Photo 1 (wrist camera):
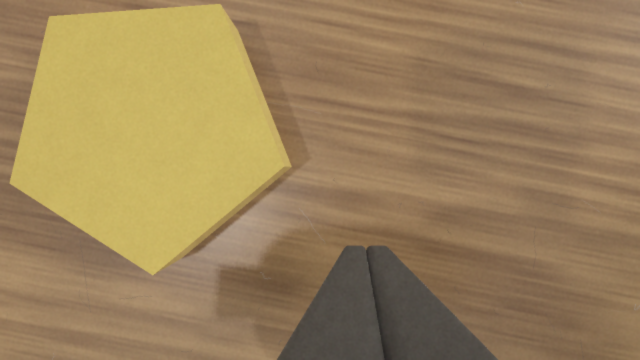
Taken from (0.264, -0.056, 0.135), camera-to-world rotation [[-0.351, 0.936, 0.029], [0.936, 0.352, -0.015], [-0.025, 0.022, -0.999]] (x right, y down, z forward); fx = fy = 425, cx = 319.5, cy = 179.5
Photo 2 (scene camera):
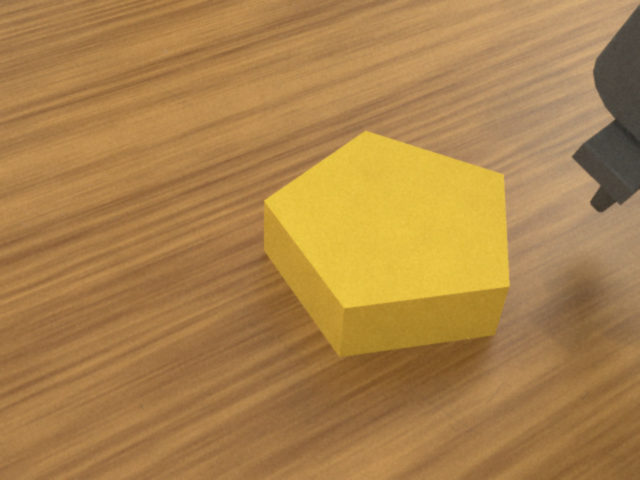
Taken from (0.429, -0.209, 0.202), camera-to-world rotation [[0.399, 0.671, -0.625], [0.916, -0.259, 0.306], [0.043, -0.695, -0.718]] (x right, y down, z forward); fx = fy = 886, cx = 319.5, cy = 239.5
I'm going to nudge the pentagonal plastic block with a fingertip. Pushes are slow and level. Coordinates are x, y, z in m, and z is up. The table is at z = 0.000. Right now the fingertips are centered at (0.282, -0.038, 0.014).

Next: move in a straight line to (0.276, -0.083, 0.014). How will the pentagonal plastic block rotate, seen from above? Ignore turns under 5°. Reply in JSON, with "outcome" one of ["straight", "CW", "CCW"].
{"outcome": "straight"}

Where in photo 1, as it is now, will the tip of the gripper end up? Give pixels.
(225, 176)

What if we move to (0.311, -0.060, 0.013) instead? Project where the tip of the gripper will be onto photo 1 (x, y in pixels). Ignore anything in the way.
(258, 318)

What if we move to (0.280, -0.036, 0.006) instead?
(372, 243)

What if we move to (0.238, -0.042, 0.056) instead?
(453, 66)

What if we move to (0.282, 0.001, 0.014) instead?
(495, 300)
